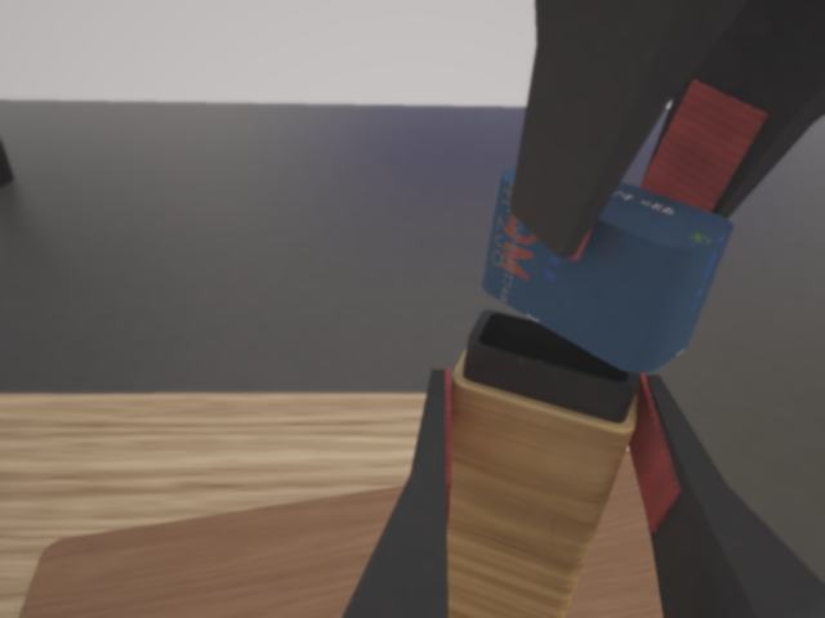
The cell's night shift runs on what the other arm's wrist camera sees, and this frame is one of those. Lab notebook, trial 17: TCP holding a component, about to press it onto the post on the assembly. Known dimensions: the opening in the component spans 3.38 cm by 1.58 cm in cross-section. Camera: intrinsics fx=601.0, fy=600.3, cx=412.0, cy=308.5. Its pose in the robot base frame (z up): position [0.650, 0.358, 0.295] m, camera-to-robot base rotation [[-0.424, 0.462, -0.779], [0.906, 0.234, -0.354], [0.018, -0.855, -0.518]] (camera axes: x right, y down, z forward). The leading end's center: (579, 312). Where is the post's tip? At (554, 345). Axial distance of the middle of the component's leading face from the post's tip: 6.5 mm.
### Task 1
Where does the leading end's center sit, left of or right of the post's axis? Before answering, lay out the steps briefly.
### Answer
Leading end at (579, 312), post at (554, 345)
Gap along the axis ≈ 6.5 mm
Pushed straight on, it lands at (571, 339)
Its miss has a component of 14.9 px right
Scale that way ≈ 5.21 px/mm
Offset = 14.9 / 5.21 = 2.9 mm
Final answer: right
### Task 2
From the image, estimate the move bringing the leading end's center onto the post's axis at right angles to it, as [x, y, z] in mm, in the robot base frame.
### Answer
[3.8, -2.5, 0.2]
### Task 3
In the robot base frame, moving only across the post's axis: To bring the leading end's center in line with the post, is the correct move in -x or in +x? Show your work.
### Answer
Move right ≈ -2.9 mm, along [-0.09, 0.99, -0.06]
Move away from the camera ≈ -3.6 mm, along [-1.00, -0.09, -0.02]
x: -2.9 × -0.09 + -3.6 × -1.0 = 3.9 mm
Final answer: +x
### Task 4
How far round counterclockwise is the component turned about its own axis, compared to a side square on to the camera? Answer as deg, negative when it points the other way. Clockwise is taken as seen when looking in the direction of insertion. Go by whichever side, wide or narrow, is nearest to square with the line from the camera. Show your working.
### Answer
Across its leading end, its midline runs from (504, 272) to (670, 360)
Square to the camera, that would run from (483, 288) to (683, 338)
So it's rolled about 28° clockwise
Final answer: -28
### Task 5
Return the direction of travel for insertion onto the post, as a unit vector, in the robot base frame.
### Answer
[0.02, -0.06, -1.00]
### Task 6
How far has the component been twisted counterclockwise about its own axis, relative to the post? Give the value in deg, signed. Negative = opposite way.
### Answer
-28
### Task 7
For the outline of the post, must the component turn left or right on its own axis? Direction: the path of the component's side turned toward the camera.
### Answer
right
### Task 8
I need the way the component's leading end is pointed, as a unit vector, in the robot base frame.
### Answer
[0.02, -0.06, -1.00]
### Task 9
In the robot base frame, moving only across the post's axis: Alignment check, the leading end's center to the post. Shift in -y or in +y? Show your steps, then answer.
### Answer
Move right ≈ -2.9 mm, along [-0.09, 0.99, -0.06]
Move away from the camera ≈ -3.6 mm, along [-1.00, -0.09, -0.02]
y: -2.9 × 0.99 + -3.6 × -0.09 = -2.5 mm
Final answer: -y
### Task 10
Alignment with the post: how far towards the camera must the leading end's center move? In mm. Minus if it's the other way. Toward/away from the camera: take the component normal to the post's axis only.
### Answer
+3.6
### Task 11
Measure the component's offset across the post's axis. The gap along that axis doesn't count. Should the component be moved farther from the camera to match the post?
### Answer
No
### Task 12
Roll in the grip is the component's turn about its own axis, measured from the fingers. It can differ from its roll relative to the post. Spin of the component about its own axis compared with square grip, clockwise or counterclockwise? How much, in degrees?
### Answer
15° counterclockwise
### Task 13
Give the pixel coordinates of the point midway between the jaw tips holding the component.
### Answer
(603, 235)
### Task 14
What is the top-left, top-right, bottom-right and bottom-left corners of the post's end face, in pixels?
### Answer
(483, 307), (641, 347), (638, 389), (465, 342)
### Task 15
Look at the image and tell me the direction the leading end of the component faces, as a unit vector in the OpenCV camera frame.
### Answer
[-0.08, 0.85, 0.52]
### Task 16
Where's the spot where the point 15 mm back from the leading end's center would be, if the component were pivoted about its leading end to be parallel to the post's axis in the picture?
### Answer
(597, 242)
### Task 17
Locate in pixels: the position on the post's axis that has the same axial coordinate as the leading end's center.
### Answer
(561, 317)
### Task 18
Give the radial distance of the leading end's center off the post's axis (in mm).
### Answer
4.6
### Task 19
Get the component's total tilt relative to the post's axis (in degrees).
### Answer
0
